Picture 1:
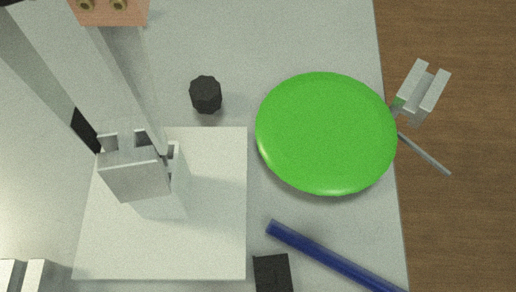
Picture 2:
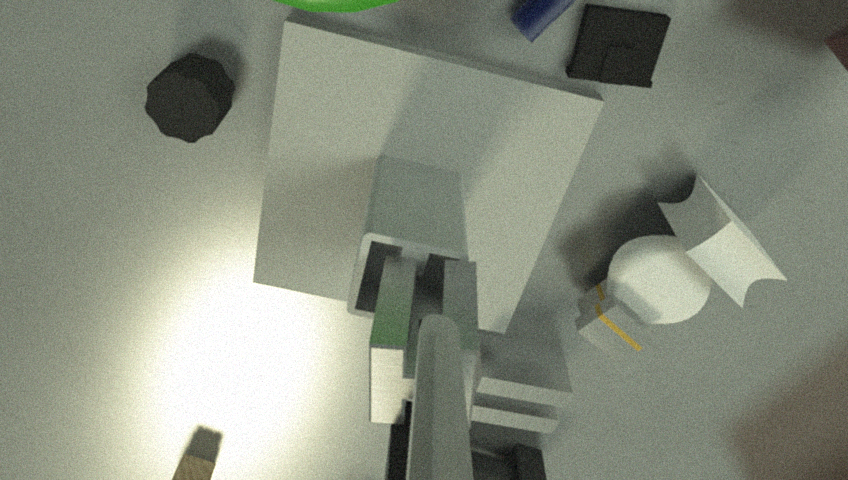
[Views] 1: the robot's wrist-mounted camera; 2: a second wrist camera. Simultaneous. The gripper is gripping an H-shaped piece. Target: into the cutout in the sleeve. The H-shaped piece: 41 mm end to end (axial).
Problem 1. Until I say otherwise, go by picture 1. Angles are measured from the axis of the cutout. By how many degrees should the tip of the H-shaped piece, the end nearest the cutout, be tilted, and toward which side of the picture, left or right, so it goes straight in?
2° to the right

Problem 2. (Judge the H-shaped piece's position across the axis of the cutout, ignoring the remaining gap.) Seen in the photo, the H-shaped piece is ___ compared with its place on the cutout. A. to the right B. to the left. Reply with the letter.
B

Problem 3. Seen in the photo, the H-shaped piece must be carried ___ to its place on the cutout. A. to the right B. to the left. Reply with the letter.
A

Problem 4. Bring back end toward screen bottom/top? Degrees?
Toward screen bottom, 3°

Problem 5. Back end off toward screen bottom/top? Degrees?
Toward screen top, 3°

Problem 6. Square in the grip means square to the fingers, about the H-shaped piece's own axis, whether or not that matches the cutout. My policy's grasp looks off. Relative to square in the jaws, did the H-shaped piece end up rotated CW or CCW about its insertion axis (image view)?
CCW

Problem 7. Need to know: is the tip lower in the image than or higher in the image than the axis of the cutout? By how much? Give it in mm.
7.5 mm lower

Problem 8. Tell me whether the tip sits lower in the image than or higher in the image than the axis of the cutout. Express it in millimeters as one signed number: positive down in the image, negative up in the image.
+7.5

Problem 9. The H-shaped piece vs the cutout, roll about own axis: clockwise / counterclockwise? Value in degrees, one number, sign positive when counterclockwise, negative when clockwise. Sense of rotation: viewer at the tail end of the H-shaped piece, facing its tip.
+12

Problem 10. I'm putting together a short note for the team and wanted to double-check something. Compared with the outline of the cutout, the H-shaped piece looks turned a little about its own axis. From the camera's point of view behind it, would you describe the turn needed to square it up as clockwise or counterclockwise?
Clockwise

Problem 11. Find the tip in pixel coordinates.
(144, 177)

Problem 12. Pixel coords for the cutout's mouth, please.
(148, 165)

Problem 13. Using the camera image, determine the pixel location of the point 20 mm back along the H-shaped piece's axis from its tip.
(136, 160)

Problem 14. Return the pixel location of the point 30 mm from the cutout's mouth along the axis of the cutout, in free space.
(133, 141)

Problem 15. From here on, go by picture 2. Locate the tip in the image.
(429, 294)

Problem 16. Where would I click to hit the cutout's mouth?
(405, 285)

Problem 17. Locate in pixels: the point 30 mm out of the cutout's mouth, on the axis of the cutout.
(401, 353)

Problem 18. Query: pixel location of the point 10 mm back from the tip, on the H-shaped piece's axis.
(427, 313)

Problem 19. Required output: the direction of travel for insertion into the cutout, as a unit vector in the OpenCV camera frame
[0.02, -0.56, 0.83]

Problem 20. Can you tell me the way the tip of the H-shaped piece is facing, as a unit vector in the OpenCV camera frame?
[0.05, -0.51, 0.86]

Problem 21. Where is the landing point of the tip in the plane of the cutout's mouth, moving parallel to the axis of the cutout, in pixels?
(429, 291)

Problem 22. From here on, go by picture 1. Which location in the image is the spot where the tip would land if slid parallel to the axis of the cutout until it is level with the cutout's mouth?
(145, 178)

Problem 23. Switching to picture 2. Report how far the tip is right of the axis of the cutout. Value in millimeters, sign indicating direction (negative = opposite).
+7.2

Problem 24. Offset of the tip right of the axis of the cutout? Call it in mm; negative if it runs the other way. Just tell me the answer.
+7.2
